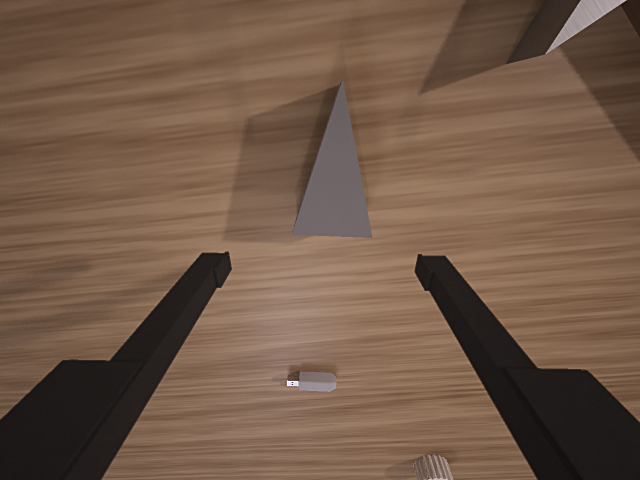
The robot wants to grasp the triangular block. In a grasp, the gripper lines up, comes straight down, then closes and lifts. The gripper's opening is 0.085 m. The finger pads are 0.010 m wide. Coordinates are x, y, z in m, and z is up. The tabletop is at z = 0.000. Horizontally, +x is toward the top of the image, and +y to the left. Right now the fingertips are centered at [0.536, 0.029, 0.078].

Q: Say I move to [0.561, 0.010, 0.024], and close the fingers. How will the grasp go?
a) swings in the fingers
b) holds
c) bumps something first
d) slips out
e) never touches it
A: b

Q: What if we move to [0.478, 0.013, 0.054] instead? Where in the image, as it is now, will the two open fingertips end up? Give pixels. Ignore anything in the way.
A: [280, 317] and [412, 319]

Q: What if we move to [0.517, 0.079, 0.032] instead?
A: [182, 247] and [311, 249]
